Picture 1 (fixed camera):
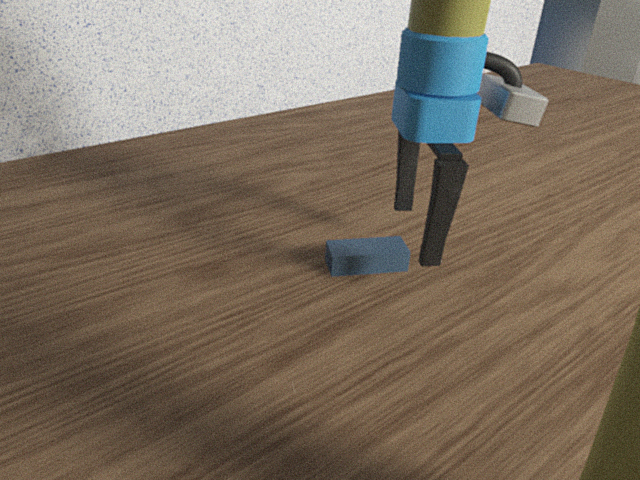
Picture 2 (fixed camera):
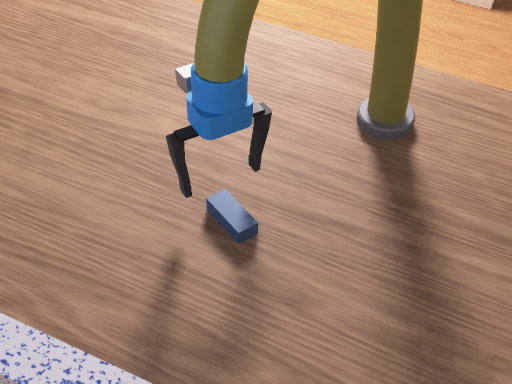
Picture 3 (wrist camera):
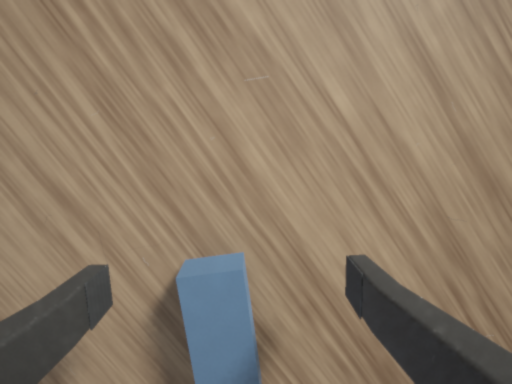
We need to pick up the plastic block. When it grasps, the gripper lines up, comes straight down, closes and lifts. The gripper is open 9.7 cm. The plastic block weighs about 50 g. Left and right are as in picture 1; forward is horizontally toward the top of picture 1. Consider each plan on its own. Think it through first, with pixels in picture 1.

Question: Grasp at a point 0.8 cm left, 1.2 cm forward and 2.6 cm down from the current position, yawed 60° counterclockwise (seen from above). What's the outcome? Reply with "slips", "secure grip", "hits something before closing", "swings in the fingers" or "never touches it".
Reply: Open fingertips: [357, 238] and [449, 262]
Their height above the table: 1.3 cm
Way in: clear.
The fingers overlap it by 0.9 cm from their tips.
They meet a corner or a slope.
That's too steep for friction to hold.
Answer: slips

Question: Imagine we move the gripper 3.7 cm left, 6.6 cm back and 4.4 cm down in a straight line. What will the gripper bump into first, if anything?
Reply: Path of the gripper's tip: [414, 234] to [379, 310]
Height above the table: 4.0 cm to -0.4 cm
After 3.4 cm, a finger hits the plastic block at [382, 237].
Answer: The plastic block

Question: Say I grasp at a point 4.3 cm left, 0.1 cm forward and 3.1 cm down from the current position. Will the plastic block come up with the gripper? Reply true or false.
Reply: Open fingertips: [360, 235] and [376, 287]
Their height above the table: 0.9 cm
Way in: clear.
The fingers overlap it by 1.4 cm from their tips.
Width at the pads: 3.3 cm
Once gripped, the pads press on it head-on.
Weight: about 50 g
Center of mass: [366, 255], 0.1 cm horizontally from the middle of where it's gripped
The pads can hold that.
Answer: true

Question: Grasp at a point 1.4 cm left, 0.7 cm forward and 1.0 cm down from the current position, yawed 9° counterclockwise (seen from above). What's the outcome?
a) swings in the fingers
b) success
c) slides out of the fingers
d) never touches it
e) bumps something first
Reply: Open fingertips: [381, 216] and [418, 265]
Their height above the table: 2.9 cm
Way in: clear.
Between the pads: nothing. They close 0.7 cm short of it.
Answer: d

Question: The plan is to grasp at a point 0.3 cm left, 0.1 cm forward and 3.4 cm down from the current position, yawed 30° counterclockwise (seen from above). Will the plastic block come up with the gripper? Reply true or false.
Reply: Open fingertips: [376, 241] and [443, 286]
Their height above the table: 0.6 cm
Way in: clear.
The fingers overlap it by 1.7 cm from their tips.
They meet a corner or a slope.
That's too steep for friction to hold.
Answer: false
